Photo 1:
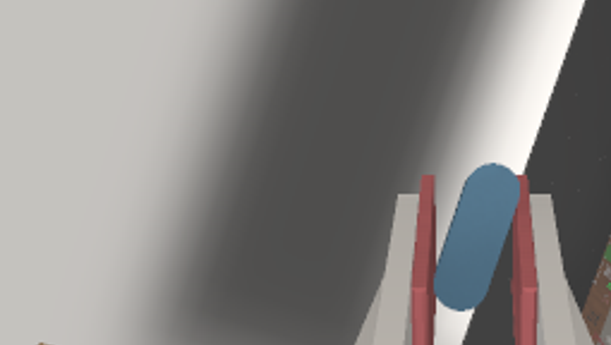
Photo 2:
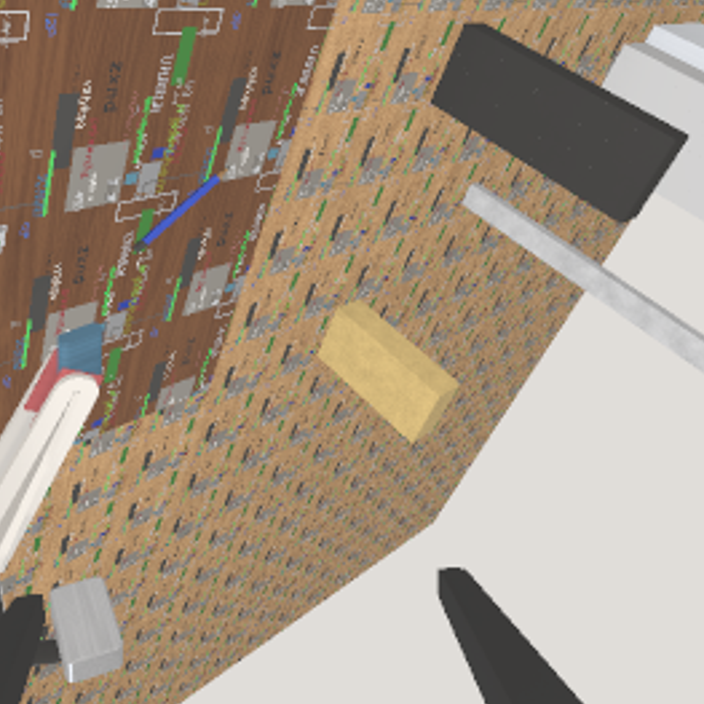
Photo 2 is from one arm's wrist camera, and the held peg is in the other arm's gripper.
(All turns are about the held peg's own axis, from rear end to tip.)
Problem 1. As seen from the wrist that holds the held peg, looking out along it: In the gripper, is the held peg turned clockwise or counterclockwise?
Clockwise

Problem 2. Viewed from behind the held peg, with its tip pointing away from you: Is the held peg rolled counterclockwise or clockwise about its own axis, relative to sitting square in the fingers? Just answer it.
Clockwise

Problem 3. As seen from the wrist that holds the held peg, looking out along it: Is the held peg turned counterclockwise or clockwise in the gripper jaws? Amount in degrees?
19° clockwise

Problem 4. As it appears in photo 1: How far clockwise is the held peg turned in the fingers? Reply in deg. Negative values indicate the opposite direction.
19

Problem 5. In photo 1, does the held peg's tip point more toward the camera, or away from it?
Away
